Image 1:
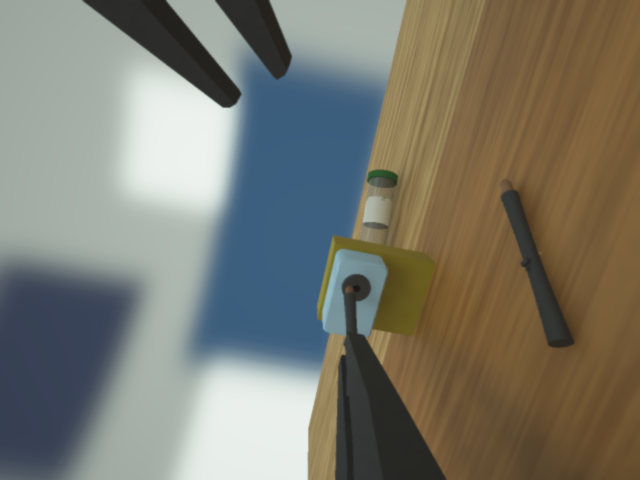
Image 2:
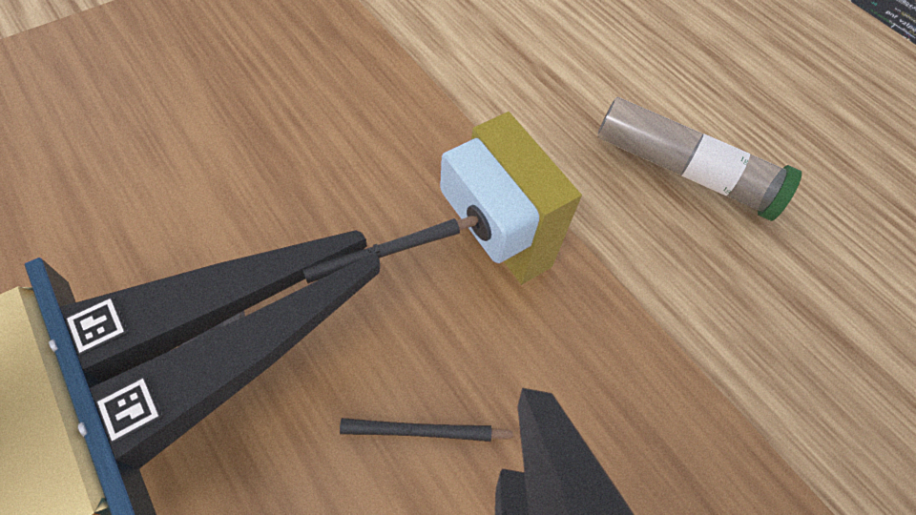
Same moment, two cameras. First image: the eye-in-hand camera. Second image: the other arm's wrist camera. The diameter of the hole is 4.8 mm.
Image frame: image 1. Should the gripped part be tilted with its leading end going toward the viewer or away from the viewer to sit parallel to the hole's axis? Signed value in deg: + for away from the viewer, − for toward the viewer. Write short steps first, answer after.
Leading end at (349,287)
30 mm back along its center line: (351,320)
If it were straight, that would be at (354,312)
The difference has a component of 7.1 px away from the viewer
At about 1.73 px/mm, that's 7.1 / 1.73 = 4.1 mm
Its tail end leans asin(4.1 / 30) = 8° that way, so its leading end points toward the viewer
Answer: 8
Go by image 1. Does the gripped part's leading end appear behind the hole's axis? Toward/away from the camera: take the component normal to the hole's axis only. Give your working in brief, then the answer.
Image 1: leading end at (349,287), hole at (356,288)
Image 2: leading end at (477,219), hole at (476,224)
Let g be the gap along the axis, d the offset away from image 1's camera, and s the offset to the right in image 1
s ≈ -4.0 mm
In image 1 it looks -1.7 mm out along the axis: 0.44 g + 0.9 d + 0.02 s = -1.7
In image 2 it looks -1.1 mm out along the axis: 0.94 g + 0.27 d + 0.22 s = -1.1
Solving: g = 0.3 mm, d = -2.0 mm
Answer: no
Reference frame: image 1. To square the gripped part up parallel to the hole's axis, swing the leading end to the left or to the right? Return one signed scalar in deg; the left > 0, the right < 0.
5
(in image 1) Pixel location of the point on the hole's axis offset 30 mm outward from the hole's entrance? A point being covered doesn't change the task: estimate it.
(363,314)
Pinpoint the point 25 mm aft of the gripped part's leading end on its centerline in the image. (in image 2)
(424,236)
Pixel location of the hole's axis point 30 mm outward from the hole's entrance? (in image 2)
(419,254)
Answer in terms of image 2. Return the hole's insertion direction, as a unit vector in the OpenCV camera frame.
[0.83, -0.45, 0.32]
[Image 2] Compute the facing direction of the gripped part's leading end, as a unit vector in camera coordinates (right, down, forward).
[0.91, -0.31, 0.28]
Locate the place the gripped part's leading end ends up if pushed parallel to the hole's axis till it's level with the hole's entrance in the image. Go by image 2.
(477,219)
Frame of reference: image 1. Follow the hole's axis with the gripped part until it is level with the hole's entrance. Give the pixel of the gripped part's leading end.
(349,287)
